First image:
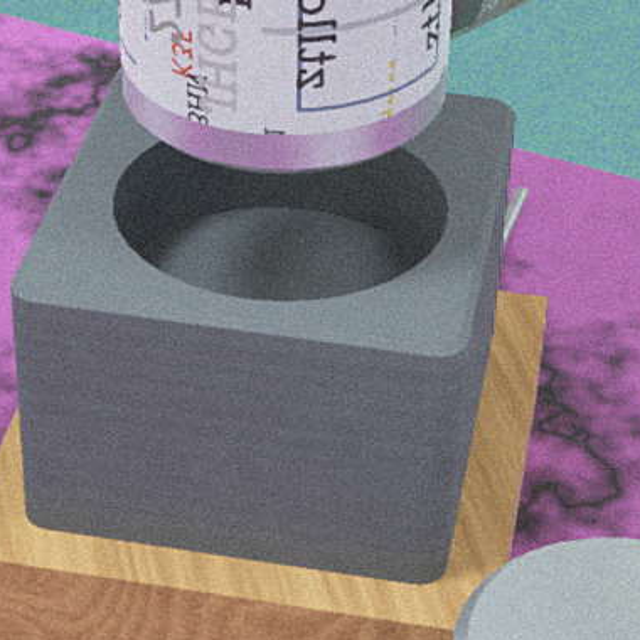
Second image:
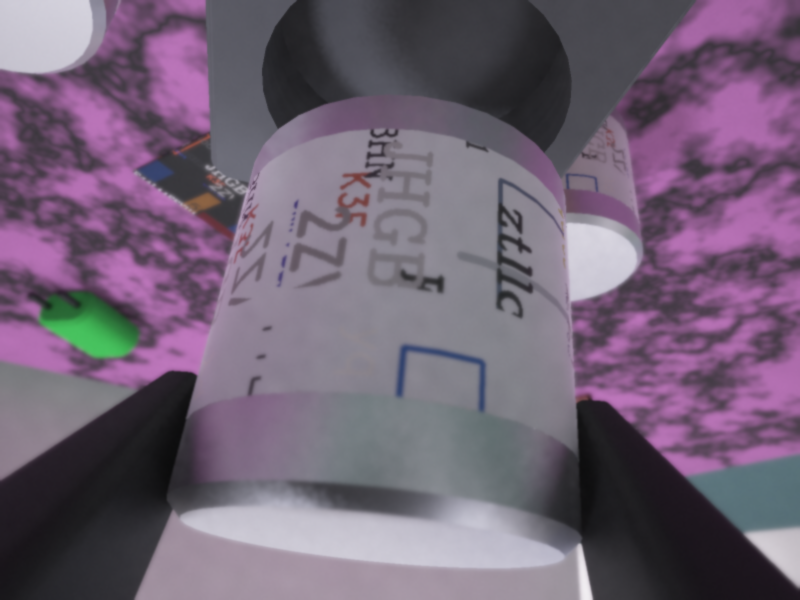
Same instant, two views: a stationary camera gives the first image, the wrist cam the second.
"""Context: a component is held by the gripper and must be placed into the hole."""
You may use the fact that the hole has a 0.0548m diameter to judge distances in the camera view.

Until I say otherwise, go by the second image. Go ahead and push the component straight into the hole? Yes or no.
Yes. It's lined up and straight, so guide it straight in.
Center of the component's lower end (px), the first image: [284, 92]
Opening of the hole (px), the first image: [280, 202]
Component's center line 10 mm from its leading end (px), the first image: [284, 36]
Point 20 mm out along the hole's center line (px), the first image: [283, 96]
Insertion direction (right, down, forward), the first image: [-0.03, 0.78, 0.62]
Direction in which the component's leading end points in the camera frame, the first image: [-0.01, 0.78, 0.63]
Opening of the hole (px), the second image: [414, 106]
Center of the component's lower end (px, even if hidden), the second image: [407, 204]
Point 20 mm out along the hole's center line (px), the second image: [407, 194]
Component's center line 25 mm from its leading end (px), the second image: [392, 341]
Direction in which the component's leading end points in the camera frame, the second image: [0.09, -0.88, 0.47]
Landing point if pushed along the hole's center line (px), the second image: [414, 110]
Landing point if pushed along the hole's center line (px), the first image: [281, 206]
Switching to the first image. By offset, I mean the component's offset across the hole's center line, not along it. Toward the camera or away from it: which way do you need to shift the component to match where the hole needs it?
Away
